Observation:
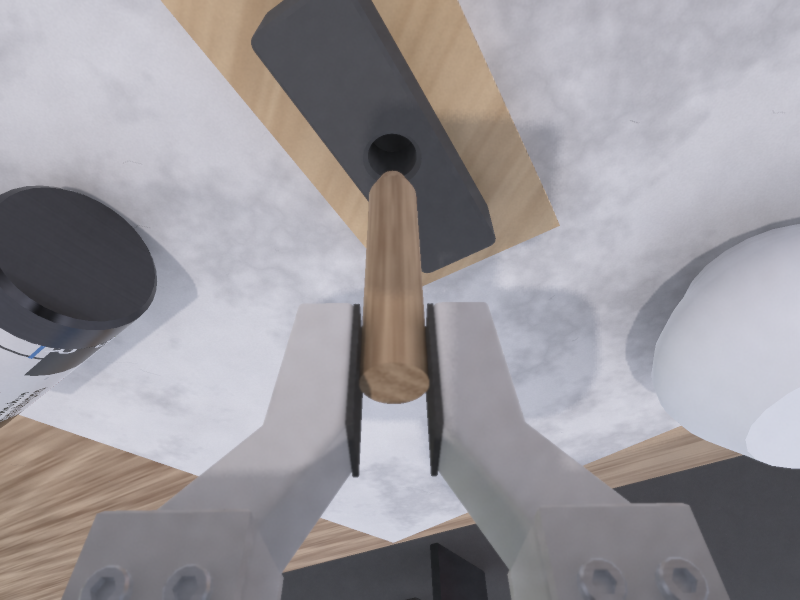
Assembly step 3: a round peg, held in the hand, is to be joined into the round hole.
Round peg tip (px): (392, 182)
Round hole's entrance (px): (392, 159)
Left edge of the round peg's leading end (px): (379, 182)
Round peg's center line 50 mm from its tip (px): (393, 332)
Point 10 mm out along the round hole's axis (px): (392, 179)
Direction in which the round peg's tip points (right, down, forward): [-0.02, -0.70, 0.71]
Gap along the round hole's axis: 11.6 mm
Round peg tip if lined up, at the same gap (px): (392, 182)
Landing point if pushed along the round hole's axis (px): (392, 159)
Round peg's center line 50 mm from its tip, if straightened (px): (393, 332)

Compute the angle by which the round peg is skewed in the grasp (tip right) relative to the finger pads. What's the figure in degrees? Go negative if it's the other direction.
0
